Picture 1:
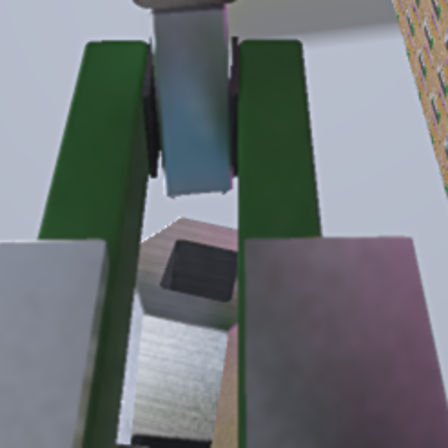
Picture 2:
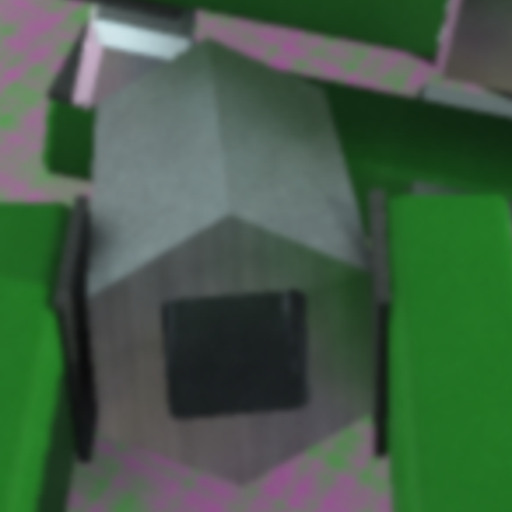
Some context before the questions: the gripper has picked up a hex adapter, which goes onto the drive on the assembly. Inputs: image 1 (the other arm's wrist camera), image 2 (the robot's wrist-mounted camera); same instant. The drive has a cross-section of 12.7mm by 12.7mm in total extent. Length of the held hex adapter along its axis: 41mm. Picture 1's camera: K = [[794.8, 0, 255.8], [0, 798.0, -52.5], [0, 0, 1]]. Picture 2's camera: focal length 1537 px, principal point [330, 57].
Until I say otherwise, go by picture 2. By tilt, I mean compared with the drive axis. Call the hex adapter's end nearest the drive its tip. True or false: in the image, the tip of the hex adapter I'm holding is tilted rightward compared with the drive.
False

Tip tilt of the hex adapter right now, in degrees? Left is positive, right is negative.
+4°

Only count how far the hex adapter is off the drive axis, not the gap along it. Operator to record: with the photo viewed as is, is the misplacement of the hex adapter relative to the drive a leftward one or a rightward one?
Rightward

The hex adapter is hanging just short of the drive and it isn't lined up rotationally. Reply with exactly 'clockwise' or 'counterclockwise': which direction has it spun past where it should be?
counterclockwise

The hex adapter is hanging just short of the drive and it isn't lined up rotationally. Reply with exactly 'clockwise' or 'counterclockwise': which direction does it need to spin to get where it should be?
clockwise

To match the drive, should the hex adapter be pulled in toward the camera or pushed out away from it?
Pulled in

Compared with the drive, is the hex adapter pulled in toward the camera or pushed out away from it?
Pushed out

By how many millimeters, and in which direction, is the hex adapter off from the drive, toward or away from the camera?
1.1 mm away from the camera

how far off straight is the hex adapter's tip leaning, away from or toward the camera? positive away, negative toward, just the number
+8°

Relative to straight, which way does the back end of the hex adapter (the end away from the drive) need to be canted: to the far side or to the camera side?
Far side
